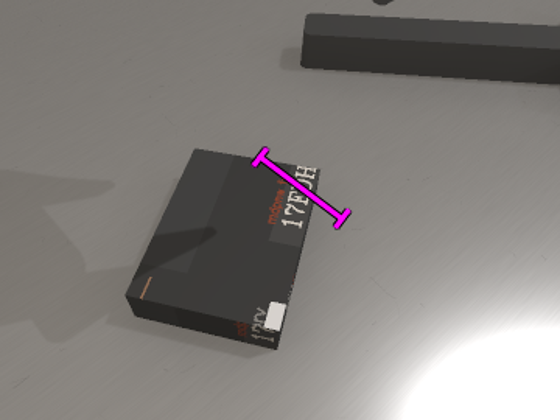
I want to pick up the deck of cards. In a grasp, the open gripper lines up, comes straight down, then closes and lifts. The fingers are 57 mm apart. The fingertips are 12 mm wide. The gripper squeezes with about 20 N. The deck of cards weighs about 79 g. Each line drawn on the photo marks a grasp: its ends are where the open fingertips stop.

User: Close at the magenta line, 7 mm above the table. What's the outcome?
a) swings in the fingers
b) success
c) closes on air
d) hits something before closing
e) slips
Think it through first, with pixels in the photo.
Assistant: Open fingertips: (260, 157) and (342, 218)
Way in: clear.
The fingers overlap it by 10 mm from their tips.
They meet a corner or a slope.
That's too steep for friction to hold.
Answer: e
